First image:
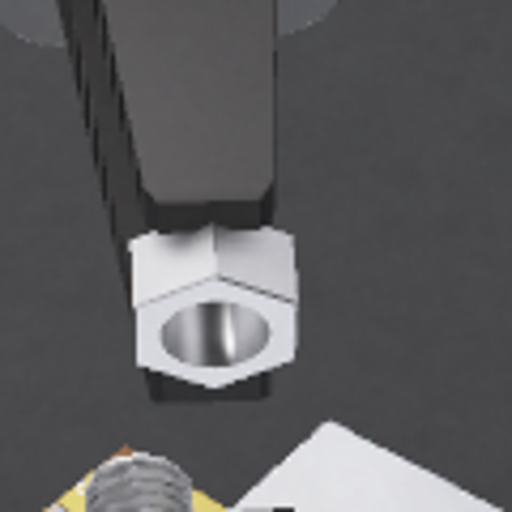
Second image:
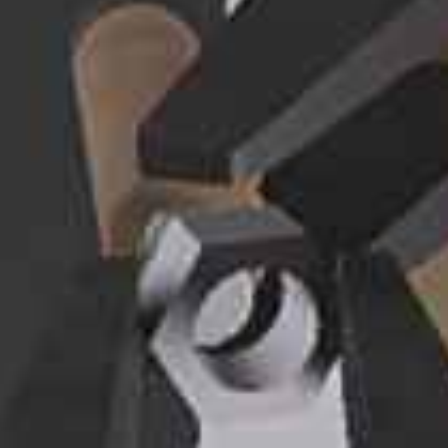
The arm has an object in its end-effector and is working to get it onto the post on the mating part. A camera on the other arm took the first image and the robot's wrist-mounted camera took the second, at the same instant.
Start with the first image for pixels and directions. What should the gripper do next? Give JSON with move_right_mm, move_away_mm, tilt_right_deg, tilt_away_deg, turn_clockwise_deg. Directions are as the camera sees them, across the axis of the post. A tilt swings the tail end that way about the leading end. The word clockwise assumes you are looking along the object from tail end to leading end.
{"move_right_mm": -8.1, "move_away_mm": 0.0, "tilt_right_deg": -1, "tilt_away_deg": 11, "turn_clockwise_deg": 0}
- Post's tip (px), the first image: (138, 490)
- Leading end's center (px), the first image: (215, 335)
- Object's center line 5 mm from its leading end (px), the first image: (212, 294)
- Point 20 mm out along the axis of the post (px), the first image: (132, 339)
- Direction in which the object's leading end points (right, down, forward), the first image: [0.02, 0.74, -0.67]
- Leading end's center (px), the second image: (226, 296)
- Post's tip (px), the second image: (203, 299)
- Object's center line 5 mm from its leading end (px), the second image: (243, 316)
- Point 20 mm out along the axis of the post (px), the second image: (226, 383)
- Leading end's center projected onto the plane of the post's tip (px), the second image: (203, 220)
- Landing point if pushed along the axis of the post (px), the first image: (227, 485)
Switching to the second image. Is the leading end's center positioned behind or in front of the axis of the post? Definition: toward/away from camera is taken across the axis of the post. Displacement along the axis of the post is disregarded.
In front
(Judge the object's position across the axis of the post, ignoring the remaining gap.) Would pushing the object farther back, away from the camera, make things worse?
No
